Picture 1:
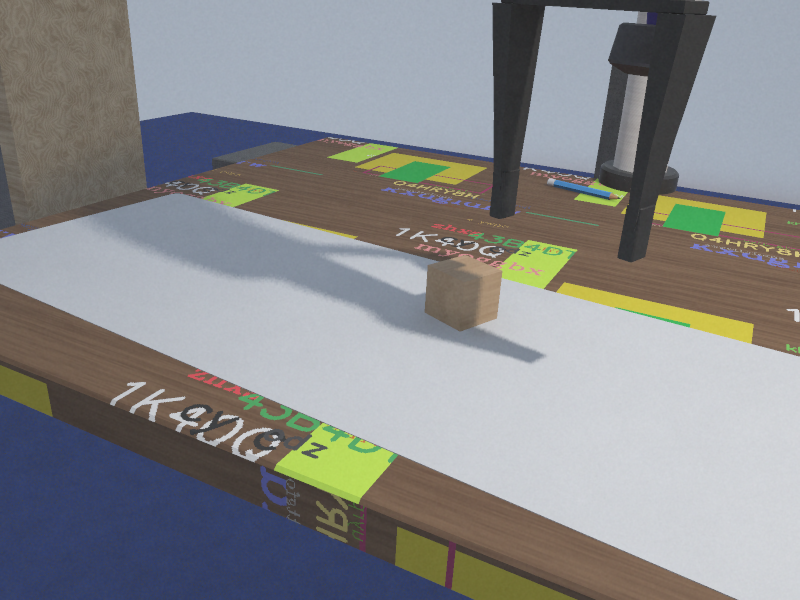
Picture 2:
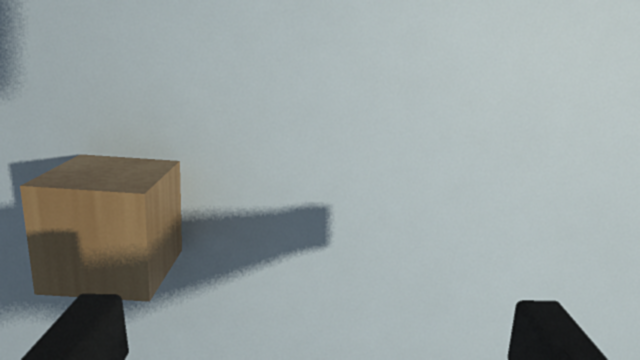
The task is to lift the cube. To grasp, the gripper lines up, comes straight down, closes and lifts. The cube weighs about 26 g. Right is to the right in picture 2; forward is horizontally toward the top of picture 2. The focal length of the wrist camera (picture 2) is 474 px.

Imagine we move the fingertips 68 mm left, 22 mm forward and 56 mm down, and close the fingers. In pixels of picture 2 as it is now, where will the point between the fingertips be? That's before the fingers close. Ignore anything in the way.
(97, 154)

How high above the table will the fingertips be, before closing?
21 mm

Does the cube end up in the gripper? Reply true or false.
false
